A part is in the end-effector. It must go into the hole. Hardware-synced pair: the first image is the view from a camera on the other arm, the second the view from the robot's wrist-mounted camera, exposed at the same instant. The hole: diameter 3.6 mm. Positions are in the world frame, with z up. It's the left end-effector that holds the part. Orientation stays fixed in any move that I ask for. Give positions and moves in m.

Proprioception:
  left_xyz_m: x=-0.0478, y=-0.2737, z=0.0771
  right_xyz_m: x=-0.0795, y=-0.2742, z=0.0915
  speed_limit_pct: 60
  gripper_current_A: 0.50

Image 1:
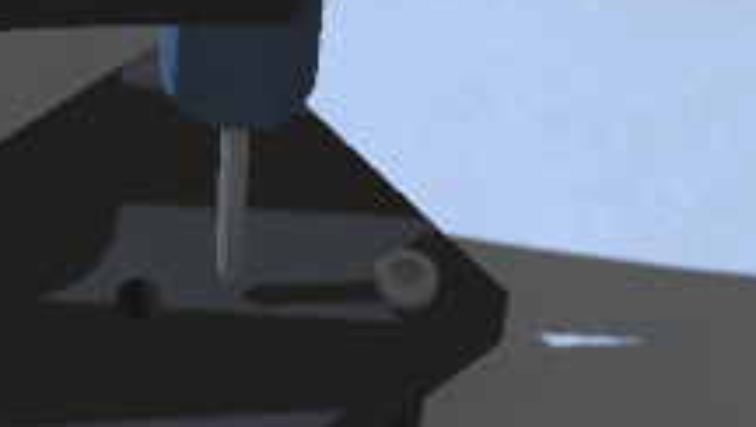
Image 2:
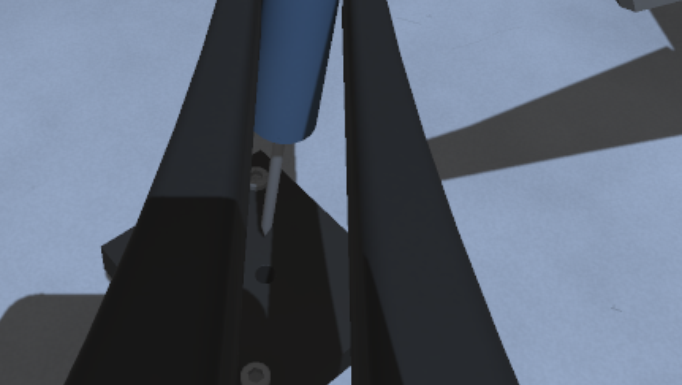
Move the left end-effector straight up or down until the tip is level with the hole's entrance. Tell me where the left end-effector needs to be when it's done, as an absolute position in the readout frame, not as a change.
x=-0.0478, y=-0.2737, z=0.0753
